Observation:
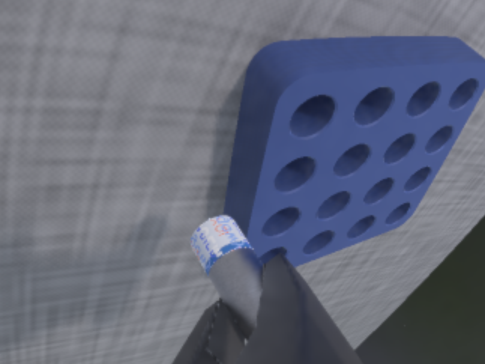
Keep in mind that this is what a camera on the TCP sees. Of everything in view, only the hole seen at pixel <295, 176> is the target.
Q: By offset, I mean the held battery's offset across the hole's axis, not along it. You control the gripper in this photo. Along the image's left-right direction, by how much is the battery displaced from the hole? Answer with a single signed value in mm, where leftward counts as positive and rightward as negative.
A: +39 mm
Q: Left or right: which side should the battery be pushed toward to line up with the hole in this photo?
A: right
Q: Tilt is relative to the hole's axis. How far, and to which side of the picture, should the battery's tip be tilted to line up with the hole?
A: 2° to the right
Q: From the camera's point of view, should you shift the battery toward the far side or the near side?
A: The far side
